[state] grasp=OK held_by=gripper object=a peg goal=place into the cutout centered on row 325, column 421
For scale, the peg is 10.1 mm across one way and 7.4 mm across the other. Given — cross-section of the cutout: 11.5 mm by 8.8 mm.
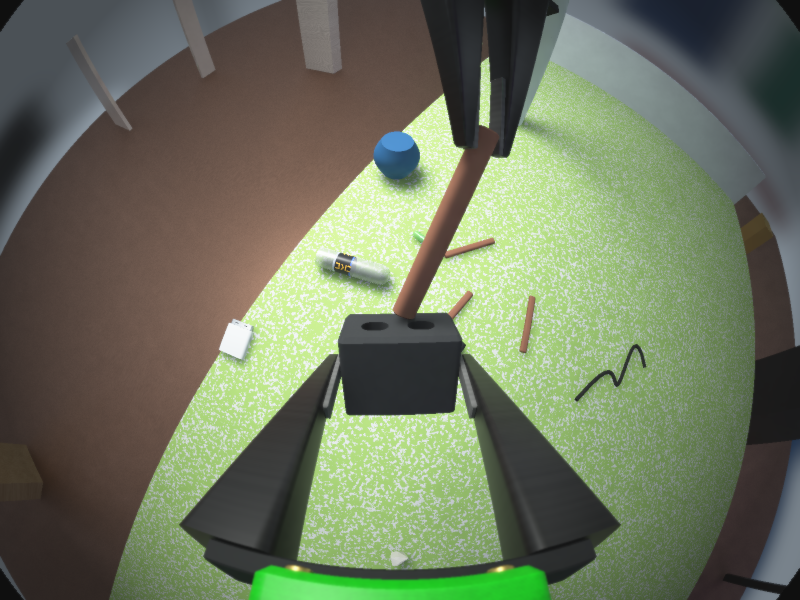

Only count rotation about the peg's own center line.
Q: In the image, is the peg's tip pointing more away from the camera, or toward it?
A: Away
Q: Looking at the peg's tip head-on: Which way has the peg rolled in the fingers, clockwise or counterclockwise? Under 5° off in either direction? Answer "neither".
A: Counterclockwise
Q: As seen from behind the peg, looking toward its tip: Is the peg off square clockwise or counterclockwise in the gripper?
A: Clockwise
